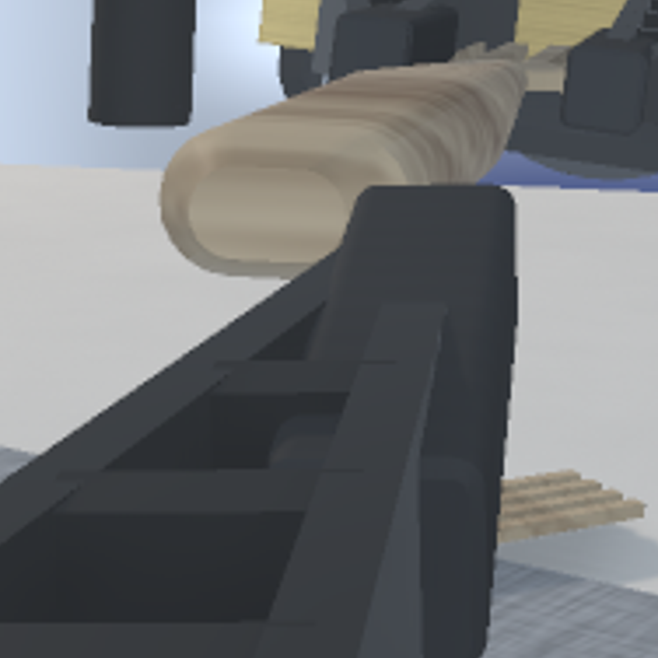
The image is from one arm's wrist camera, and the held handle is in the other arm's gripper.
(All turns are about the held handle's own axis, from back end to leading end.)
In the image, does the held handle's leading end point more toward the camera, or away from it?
Toward
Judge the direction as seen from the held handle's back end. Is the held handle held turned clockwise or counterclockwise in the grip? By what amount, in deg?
5° clockwise
